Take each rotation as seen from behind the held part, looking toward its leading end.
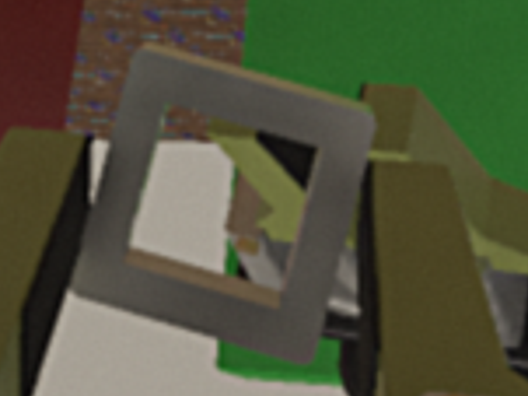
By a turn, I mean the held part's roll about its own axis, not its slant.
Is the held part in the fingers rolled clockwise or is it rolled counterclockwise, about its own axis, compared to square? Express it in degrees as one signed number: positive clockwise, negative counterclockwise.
11
